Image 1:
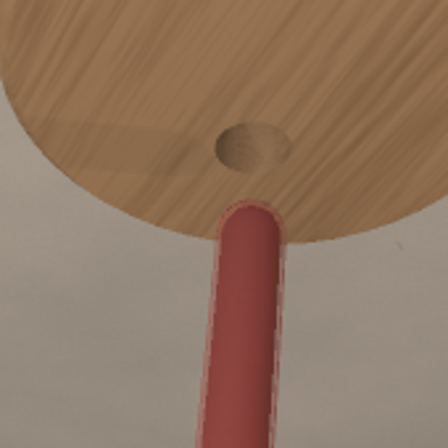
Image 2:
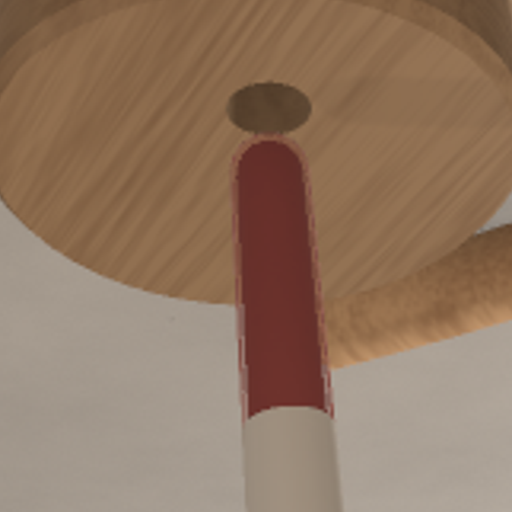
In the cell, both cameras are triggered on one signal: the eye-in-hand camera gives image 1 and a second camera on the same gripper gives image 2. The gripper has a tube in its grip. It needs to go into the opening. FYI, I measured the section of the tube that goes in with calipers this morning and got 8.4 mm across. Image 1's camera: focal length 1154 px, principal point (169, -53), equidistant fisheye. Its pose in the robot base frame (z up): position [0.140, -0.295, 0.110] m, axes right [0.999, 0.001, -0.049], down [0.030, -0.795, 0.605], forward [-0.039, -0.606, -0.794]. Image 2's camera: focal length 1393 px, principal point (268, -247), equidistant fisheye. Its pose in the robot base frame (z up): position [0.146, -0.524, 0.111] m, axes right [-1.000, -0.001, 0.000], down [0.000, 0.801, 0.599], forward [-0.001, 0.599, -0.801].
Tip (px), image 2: (267, 142)
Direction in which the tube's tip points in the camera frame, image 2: [-0.05, -0.53, 0.85]
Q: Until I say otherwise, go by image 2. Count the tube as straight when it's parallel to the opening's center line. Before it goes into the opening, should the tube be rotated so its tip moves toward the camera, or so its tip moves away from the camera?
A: It should be rotated so its tip moves toward the camera.
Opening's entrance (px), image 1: (253, 148)
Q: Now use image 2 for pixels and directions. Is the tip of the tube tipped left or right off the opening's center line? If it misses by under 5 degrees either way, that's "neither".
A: neither
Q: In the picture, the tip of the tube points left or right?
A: left
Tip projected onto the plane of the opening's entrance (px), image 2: (267, 93)
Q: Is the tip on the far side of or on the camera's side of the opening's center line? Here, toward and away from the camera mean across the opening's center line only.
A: Camera's side
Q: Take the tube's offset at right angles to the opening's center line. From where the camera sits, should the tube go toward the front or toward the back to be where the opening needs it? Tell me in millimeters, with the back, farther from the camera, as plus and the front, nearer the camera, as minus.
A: +3 mm
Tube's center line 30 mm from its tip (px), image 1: (236, 430)
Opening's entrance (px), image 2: (268, 109)
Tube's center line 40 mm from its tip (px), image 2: (291, 469)
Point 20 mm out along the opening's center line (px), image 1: (253, 278)
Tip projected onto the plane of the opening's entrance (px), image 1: (253, 163)
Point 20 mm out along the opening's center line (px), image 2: (268, 259)
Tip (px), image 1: (253, 205)
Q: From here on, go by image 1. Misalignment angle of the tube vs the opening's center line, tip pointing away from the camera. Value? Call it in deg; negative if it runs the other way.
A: -5
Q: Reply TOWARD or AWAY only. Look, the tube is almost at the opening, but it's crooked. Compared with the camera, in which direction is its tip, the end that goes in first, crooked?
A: TOWARD
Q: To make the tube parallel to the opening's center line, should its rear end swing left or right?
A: Right
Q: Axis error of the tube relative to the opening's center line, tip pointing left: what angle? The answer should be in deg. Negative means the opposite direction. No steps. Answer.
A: -3
